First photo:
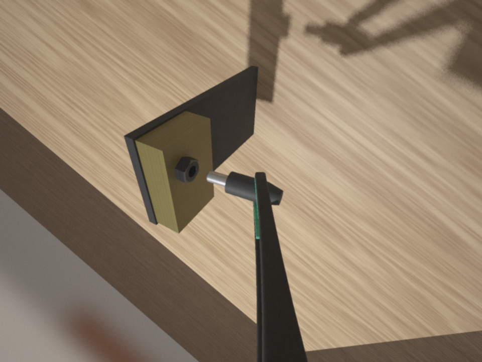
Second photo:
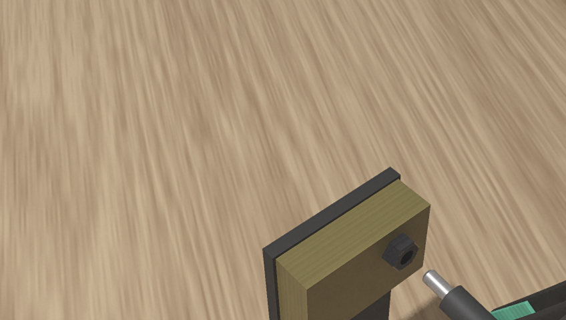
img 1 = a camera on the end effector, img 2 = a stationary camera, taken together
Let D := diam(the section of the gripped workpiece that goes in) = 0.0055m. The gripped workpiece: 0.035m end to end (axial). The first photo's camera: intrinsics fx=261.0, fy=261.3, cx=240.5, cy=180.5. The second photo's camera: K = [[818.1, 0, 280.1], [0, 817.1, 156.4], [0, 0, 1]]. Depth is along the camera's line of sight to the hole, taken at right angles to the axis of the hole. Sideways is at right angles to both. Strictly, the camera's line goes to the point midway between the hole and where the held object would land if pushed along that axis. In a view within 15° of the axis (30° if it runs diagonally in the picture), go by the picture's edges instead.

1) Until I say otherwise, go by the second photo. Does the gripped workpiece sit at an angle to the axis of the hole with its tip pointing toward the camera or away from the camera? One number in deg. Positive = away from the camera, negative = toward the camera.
-5

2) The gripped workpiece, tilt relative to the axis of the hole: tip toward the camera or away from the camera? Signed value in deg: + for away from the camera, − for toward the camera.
-5

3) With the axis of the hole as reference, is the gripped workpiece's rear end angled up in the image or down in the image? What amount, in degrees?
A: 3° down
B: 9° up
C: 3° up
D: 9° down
A

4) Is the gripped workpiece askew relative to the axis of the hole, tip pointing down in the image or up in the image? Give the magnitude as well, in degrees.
Up, 3°

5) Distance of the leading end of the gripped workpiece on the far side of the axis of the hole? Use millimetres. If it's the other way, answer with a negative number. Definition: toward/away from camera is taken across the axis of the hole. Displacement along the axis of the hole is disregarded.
1.0

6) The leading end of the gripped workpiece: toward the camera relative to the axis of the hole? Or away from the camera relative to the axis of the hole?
Away
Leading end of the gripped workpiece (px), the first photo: (208, 175)
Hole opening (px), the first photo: (192, 171)
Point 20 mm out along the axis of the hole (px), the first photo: (227, 185)
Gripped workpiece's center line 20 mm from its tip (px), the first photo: (247, 187)
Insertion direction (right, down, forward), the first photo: [-0.87, -0.34, 0.36]
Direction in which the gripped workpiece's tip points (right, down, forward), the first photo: [-0.92, -0.28, 0.28]
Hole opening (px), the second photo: (406, 257)
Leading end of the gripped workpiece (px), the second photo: (426, 273)
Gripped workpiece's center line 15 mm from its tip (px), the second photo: (459, 305)
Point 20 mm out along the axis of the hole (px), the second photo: (450, 294)
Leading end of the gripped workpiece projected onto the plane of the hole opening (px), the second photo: (408, 257)
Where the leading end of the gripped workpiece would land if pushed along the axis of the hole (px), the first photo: (193, 169)
